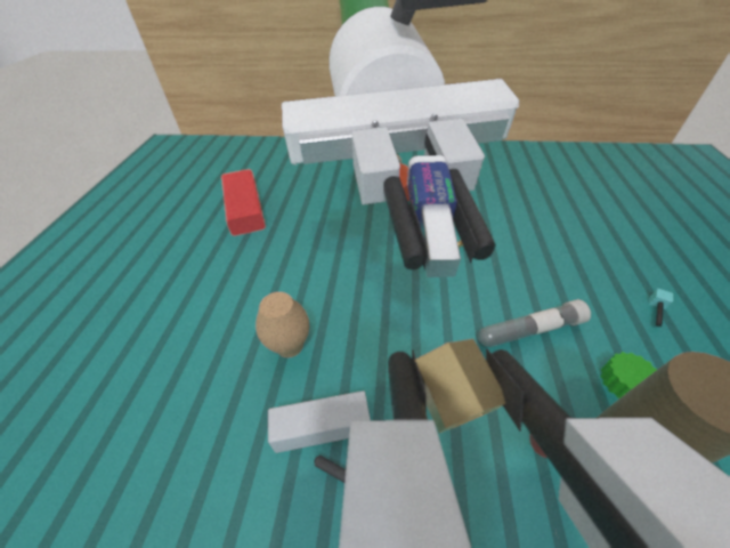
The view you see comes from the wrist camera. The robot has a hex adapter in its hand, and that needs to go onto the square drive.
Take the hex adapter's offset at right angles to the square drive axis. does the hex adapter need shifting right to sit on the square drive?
yes

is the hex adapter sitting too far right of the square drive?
no

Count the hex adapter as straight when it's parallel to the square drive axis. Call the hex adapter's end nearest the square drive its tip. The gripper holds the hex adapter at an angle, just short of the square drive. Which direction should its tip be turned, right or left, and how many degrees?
Right, 18 degrees

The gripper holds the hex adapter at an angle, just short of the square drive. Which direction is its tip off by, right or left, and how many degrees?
Left, 18 degrees

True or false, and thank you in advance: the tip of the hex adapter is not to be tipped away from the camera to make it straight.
False

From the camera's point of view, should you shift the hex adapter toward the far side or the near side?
The near side

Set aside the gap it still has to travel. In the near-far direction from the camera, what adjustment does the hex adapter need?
Move it nearer the camera.
